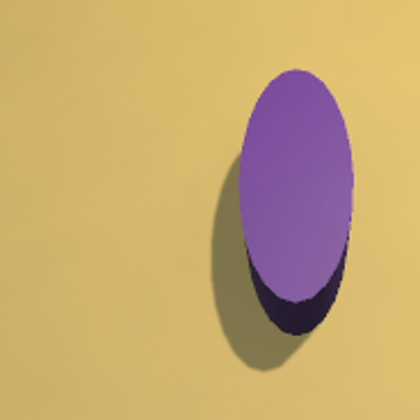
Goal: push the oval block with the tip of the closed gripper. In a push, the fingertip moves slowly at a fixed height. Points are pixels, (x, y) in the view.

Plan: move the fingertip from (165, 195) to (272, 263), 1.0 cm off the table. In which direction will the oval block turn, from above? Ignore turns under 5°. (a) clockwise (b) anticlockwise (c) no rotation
b
